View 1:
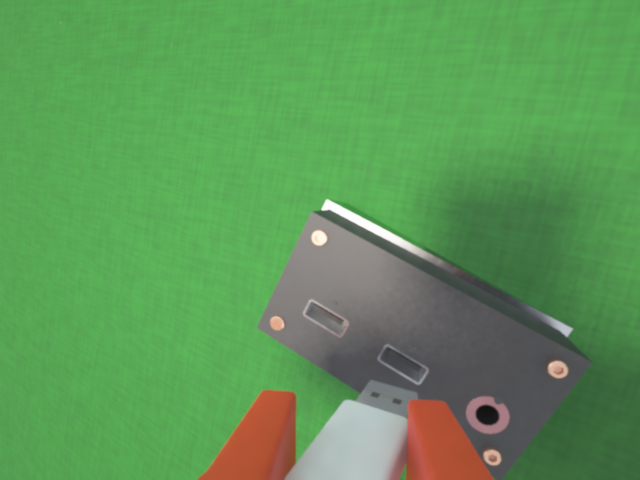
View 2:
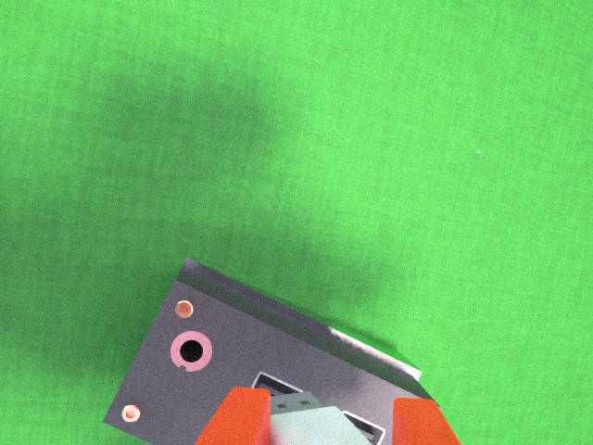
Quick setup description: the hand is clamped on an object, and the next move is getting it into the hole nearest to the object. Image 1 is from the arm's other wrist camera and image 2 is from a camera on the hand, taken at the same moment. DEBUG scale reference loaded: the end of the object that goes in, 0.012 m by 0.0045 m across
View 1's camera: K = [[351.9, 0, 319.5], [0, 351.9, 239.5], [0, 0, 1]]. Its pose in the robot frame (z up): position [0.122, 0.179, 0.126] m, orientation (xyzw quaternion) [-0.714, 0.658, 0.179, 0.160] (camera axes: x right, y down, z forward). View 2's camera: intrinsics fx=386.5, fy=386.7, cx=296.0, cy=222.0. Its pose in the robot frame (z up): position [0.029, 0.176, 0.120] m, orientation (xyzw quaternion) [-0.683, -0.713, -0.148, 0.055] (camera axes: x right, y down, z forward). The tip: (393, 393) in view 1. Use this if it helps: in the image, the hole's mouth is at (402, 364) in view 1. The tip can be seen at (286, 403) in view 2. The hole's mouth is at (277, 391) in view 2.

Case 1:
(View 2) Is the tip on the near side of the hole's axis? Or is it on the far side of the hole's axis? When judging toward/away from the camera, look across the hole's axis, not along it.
near side
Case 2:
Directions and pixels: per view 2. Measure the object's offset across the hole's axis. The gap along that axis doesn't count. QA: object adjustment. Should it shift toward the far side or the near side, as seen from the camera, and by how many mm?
Far side, 2 mm
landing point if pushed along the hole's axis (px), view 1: (396, 371)
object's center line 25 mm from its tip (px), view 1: (352, 465)
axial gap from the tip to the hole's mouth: 11 mm
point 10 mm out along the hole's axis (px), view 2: (278, 411)
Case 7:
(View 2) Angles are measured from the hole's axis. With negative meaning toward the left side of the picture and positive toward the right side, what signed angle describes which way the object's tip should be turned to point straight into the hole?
+13.4°
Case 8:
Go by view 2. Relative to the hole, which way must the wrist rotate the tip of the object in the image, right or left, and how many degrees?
Right, 13.4 degrees
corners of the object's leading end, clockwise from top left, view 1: (370, 379), (417, 392), (417, 409), (370, 394)
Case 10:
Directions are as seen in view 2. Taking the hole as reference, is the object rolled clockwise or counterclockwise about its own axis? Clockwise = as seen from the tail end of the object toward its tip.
counterclockwise
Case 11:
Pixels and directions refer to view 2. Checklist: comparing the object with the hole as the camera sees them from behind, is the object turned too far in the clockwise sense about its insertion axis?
No
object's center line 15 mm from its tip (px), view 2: (307, 436)
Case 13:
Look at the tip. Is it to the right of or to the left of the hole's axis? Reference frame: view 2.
right
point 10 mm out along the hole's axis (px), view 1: (400, 382)
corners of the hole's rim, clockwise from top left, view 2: (260, 373), (302, 392), (294, 409), (252, 389)
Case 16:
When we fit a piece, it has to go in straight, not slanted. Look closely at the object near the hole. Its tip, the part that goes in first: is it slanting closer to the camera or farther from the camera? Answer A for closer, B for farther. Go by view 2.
B
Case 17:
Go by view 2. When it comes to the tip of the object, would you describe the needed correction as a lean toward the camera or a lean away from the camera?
Toward
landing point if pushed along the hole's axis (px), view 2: (283, 381)
